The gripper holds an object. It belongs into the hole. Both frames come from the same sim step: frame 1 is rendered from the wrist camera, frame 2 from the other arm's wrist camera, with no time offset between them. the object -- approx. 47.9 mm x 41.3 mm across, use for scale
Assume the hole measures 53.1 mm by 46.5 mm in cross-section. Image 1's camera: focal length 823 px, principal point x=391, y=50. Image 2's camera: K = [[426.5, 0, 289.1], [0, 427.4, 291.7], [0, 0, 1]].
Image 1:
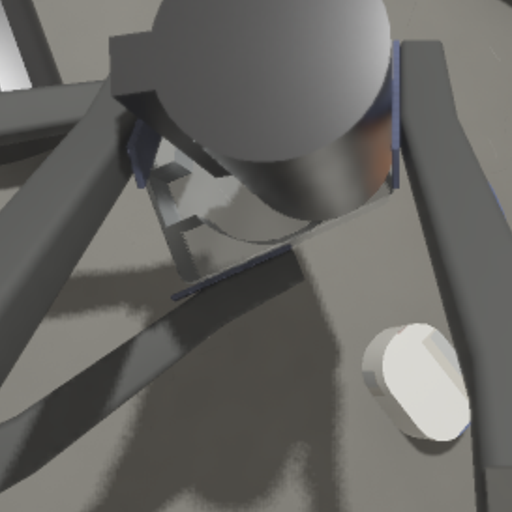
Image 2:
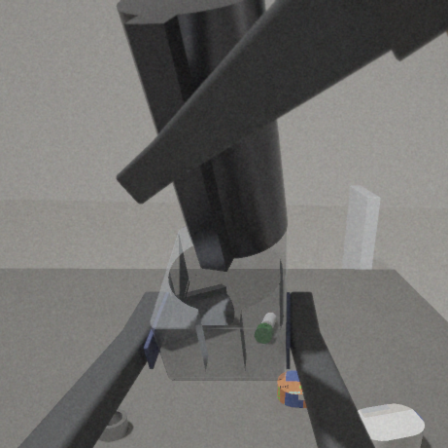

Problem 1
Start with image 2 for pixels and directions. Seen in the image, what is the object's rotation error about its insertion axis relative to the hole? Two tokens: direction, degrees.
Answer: clockwise 15.4
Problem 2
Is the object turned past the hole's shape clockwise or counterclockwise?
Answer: clockwise
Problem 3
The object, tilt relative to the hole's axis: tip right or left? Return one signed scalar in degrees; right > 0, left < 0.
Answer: +4.9
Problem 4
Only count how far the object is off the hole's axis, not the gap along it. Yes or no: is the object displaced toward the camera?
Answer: No
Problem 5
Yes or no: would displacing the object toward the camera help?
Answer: Yes
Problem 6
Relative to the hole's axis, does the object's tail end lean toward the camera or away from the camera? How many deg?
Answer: Toward, 1.3°
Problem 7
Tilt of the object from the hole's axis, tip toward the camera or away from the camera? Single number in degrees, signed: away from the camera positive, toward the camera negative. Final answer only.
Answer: +1.3
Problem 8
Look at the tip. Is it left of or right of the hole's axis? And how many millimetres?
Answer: Right, 7.2 mm
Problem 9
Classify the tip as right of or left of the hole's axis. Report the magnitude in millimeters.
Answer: Right, 7.2 mm
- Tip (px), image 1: x=316, y=142
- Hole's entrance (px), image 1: x=259, y=155
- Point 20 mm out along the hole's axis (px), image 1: x=251, y=144
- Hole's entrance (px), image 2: x=226, y=270
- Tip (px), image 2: x=238, y=225
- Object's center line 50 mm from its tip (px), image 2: x=213, y=104
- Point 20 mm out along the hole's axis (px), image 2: x=220, y=230
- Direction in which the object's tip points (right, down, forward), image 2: [0.08, 0.69, 0.72]
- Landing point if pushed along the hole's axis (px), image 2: x=240, y=247
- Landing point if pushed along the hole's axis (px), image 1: x=318, y=148
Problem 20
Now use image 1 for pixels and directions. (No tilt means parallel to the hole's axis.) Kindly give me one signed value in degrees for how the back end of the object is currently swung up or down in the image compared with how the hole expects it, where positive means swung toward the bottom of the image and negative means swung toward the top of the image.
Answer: -3.4°
